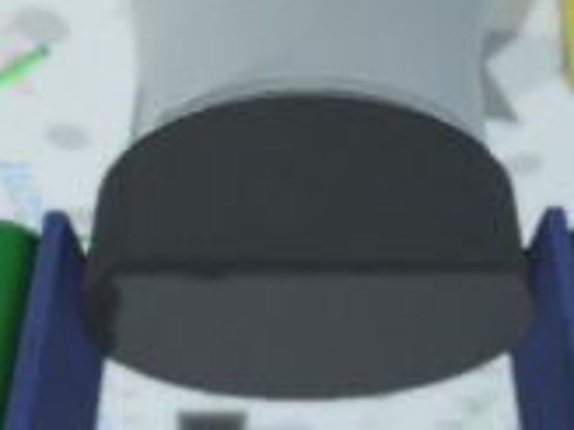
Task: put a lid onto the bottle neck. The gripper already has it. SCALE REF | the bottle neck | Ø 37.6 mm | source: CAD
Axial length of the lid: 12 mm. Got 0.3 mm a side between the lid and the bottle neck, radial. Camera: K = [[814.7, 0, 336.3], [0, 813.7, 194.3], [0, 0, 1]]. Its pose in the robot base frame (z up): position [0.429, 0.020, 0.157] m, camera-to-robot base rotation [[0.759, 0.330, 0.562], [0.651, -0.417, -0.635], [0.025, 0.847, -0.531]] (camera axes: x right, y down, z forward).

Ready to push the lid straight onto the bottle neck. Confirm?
Yes. It's lined up and straight, so slide it straight on.
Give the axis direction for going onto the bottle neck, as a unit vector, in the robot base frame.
[0.00, 0.00, -1.00]
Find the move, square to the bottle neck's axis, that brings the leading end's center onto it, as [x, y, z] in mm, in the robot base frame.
[0.1, 0.2, 0.0]
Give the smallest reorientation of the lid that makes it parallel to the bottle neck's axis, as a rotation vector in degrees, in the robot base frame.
[0, 0, 0]
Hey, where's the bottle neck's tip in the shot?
(309, 200)
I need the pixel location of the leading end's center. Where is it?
(308, 222)
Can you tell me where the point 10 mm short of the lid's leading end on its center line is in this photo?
(308, 314)
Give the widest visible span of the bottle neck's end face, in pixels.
354 px
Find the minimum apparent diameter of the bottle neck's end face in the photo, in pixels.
189 px
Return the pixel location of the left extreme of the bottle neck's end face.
(133, 201)
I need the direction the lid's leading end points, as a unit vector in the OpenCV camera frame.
[-0.02, -0.85, 0.53]
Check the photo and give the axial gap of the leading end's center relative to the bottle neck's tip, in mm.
2.6 mm
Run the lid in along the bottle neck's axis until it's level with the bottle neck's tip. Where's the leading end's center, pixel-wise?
(307, 200)
